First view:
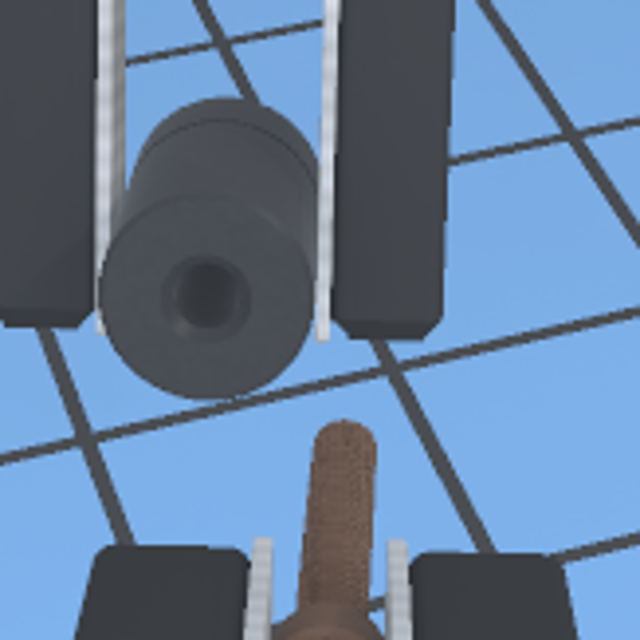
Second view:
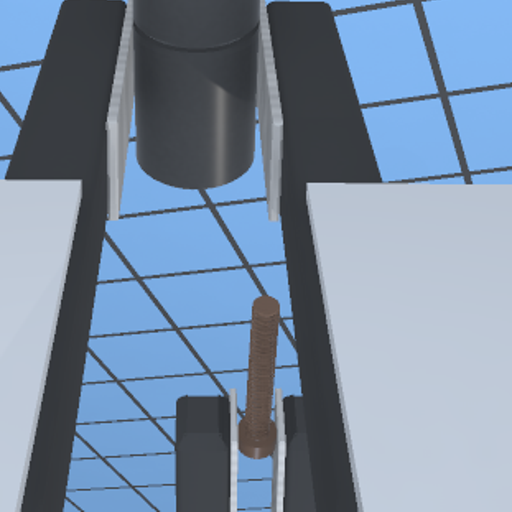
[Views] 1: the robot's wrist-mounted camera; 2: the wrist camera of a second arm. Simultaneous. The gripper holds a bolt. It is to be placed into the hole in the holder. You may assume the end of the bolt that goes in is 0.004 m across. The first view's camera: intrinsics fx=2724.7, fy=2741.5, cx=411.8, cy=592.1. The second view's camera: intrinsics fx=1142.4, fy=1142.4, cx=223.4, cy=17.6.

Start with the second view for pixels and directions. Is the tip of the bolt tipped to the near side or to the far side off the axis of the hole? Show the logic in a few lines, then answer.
Tip at (266, 304)
20 mm back along its center line: (259, 400)
If it were straight, that would be at (261, 406)
The difference has a component of 5.8 px to the far side
At about 5.23 px/mm, that's 5.8 / 5.23 = 1.1 mm
Its back end leans asin(1.1 / 20) = 3° that way, so its tip points to the near side
So: Near side
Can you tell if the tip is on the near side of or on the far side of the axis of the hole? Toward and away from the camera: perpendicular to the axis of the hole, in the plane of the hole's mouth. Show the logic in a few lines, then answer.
The second view: tip at (266, 304), hole at (195, 155)
The first view: tip at (344, 447), hole at (206, 299)
Let g be the gap along the axis, d the offset away from the second view's camera, and s the offset to the right in the second view
s ≈ 10.0 mm
In the second view it looks 20.7 mm out along the axis: 0.81 g - 0.58 d + 0.02 s = 20.7
In the first view it looks 7.0 mm out along the axis: 0.31 g + 0.93 d - 0.21 s = 7.0
Solving: g = 26.1 mm, d = 1.1 mm
So: Far side
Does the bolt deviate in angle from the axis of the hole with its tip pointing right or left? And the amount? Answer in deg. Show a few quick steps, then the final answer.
Tip at (266, 304)
20 mm back along its center line: (259, 400)
If it were straight, that would be at (261, 406)
The difference has a component of 2.3 px left
At about 6.73 px/mm, that's 2.3 / 6.73 = 0.3 mm
Its back end leans asin(0.3 / 20) = 1° that way, so its tip points right
So: 1° right
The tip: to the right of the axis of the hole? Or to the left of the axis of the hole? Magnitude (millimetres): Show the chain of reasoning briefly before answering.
Tip at (266, 304), hole at (195, 155)
Gap along the axis ≈ 26.0 mm
Pushed straight in, it lands at (273, 152)
Its miss has a component of 77.9 px right
Scale that way ≈ 7.79 px/mm
Offset = 77.9 / 7.79 = 10.0 mm
So: 10.0 mm right
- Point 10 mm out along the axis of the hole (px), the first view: (196, 345)
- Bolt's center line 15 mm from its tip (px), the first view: (336, 556)
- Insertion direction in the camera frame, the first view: [-0.01, -0.40, 0.92]
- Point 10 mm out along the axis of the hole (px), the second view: (195, 217)
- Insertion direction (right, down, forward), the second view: [0.02, -0.88, -0.48]
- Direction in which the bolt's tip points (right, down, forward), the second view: [0.03, -0.85, -0.53]
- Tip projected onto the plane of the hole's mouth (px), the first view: (350, 315)
